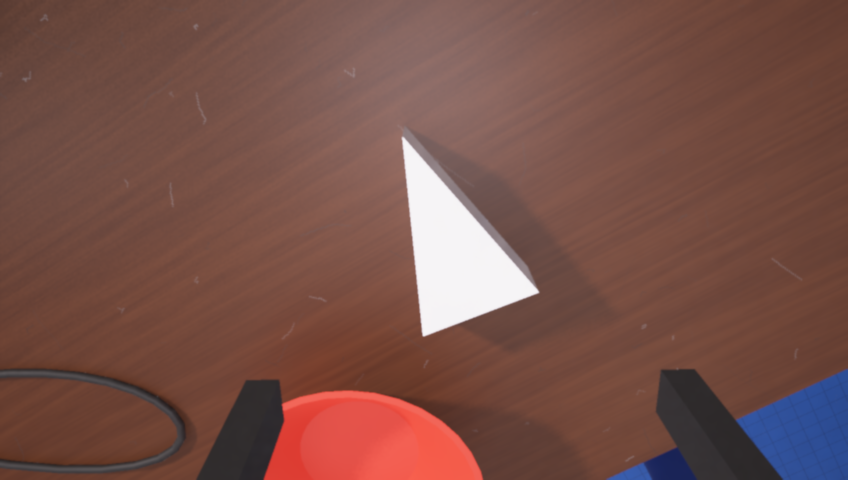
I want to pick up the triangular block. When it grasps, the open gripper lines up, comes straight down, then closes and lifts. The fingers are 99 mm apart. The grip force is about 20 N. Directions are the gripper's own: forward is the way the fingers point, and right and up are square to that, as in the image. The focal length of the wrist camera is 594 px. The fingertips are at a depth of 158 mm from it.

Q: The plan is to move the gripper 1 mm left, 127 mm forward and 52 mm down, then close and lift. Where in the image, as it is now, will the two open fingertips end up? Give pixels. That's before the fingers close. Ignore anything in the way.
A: (349, 336) and (548, 331)

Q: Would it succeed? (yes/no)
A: no
